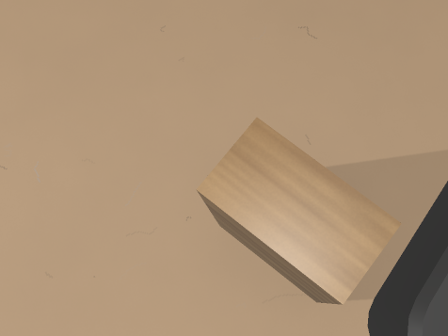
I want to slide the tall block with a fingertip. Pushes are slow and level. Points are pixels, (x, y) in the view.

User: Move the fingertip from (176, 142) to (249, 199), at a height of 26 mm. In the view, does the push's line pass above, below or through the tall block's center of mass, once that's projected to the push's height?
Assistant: Through it

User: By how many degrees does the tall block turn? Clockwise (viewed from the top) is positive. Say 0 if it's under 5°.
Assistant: 0
